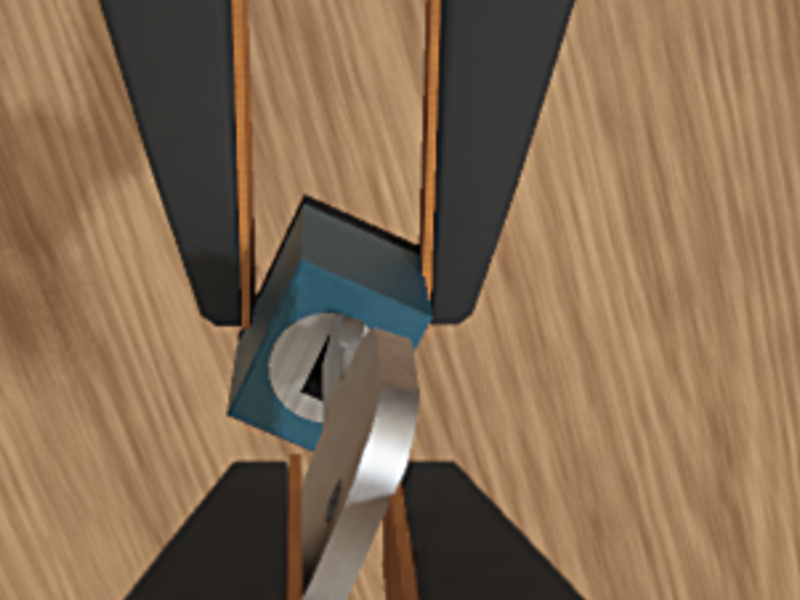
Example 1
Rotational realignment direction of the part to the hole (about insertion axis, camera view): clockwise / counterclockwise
clockwise
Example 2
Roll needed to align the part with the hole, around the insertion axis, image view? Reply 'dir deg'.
cw 5
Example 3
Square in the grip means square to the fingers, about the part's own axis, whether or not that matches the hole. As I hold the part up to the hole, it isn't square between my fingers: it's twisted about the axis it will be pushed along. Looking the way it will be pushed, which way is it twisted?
Clockwise
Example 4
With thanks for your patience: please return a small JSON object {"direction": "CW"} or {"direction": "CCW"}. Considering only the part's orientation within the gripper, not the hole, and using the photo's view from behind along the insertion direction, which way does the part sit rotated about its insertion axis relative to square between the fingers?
{"direction": "CW"}
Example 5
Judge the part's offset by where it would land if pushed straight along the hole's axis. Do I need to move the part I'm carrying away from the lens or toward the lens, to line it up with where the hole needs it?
I need to move it away from the lens.
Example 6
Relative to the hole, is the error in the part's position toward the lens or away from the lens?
Toward the lens
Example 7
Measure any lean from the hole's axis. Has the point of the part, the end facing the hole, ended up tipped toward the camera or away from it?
Toward the camera
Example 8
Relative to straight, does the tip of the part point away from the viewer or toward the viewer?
toward
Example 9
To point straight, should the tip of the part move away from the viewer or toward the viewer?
away
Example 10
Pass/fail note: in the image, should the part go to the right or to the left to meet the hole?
To the left
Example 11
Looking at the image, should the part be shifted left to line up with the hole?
Yes
